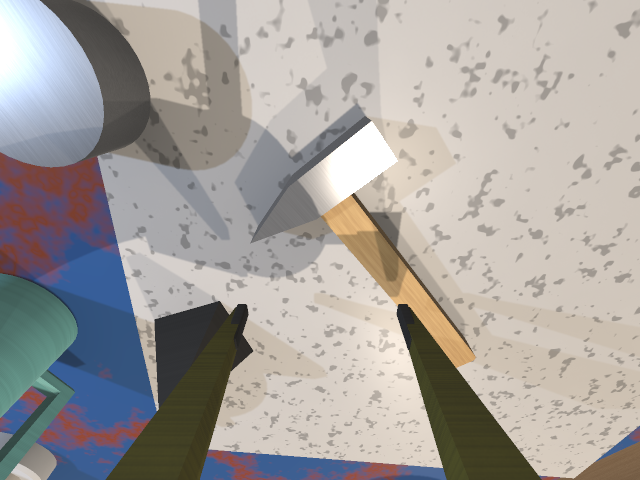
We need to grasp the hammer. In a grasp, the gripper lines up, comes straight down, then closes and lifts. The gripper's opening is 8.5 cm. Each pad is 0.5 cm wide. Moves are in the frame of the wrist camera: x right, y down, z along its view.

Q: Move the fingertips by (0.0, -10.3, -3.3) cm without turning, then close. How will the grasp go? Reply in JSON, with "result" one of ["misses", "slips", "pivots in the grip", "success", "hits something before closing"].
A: {"result": "misses"}

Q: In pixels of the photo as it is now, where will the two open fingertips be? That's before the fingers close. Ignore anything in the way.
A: (229, 101) and (416, 100)

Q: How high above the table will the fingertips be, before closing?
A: 0.7 cm
